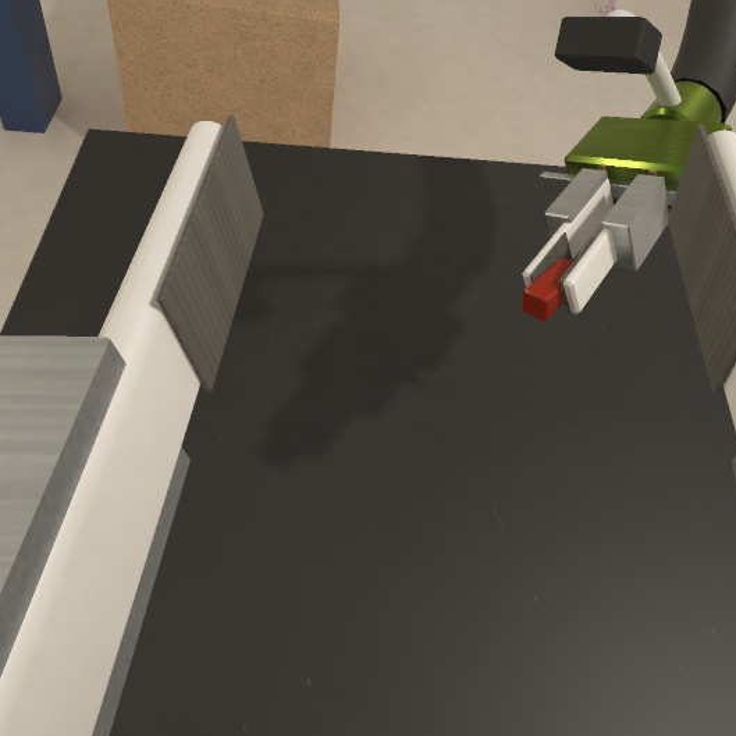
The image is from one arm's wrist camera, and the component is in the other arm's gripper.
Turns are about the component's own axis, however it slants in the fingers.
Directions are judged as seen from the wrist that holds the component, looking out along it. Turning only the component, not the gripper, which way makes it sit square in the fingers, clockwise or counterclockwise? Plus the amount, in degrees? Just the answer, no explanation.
12 deg clockwise

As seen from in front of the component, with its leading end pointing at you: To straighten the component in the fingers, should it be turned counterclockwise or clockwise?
Counterclockwise
